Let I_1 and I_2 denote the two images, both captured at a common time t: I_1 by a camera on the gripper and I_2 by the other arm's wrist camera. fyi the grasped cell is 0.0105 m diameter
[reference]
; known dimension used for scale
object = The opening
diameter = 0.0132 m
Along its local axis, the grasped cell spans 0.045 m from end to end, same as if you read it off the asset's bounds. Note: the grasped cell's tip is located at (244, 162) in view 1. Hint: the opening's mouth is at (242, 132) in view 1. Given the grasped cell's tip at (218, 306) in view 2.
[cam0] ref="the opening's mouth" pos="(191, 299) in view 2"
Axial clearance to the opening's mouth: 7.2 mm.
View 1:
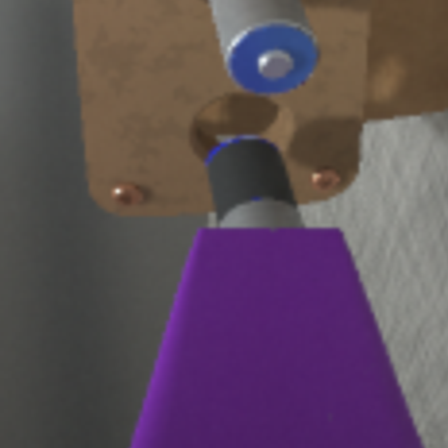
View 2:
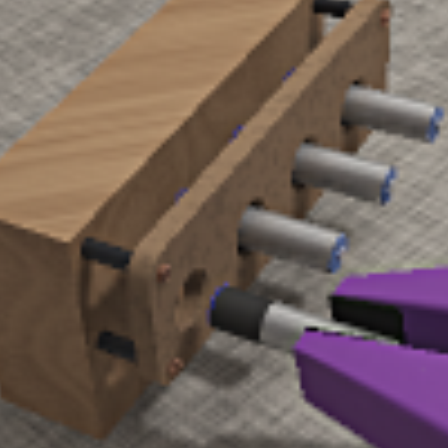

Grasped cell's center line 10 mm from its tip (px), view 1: (256, 208)
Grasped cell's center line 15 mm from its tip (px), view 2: (275, 325)
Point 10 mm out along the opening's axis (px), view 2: (228, 312)
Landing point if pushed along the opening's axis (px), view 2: (191, 297)
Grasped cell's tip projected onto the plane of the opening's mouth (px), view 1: (236, 133)
